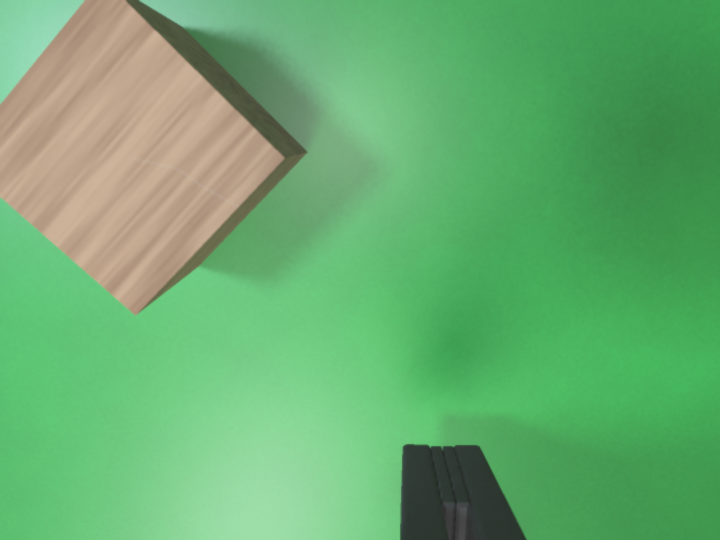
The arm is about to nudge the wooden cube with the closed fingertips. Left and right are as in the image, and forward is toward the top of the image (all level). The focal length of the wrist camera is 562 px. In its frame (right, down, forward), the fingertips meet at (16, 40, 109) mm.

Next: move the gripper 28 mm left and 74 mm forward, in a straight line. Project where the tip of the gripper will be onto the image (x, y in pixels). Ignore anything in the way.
(284, 70)

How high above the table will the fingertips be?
19 mm

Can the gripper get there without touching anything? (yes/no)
no

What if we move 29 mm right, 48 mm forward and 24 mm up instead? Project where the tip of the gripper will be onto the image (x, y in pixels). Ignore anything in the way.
(694, 259)

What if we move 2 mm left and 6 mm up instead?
(433, 494)
